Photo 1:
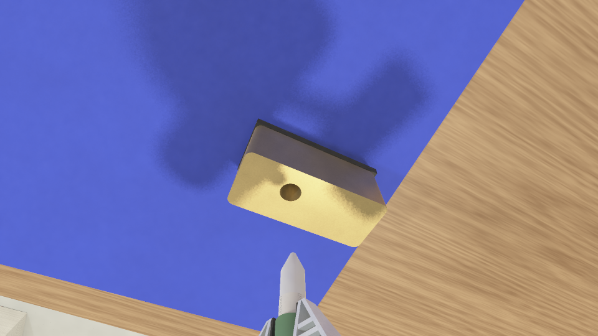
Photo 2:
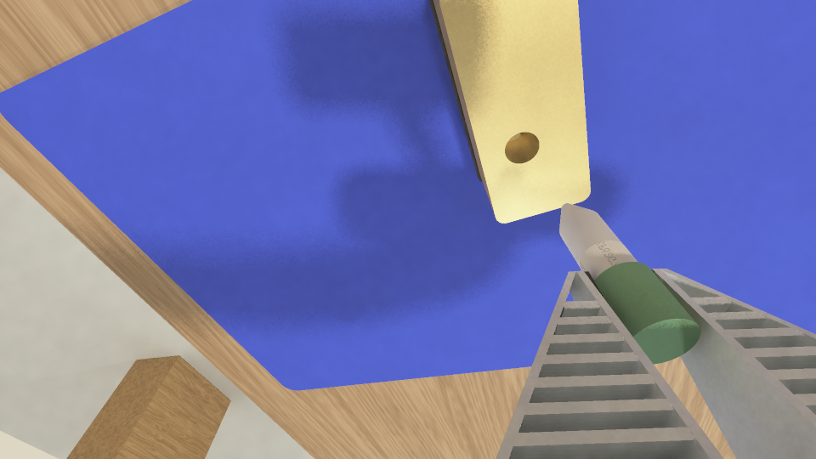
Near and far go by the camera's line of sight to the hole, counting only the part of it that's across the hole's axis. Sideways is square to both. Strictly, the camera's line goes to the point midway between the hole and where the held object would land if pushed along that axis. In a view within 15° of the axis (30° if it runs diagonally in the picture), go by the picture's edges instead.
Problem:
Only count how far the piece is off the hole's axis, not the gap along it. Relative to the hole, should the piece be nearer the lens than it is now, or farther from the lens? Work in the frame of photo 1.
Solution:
Nearer
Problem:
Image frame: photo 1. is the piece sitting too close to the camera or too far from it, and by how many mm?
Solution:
too far from the camera, 2.1 mm
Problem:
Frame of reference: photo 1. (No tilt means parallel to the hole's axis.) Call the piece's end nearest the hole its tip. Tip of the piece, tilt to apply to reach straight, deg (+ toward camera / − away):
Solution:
-2°
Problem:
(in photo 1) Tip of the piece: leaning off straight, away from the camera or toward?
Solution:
Toward
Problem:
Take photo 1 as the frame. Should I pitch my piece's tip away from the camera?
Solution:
Yes.
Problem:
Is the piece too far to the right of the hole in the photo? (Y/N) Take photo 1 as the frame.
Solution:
Y
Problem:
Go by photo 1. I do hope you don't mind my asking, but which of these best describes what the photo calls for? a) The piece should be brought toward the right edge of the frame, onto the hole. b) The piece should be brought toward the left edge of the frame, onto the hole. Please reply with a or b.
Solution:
b
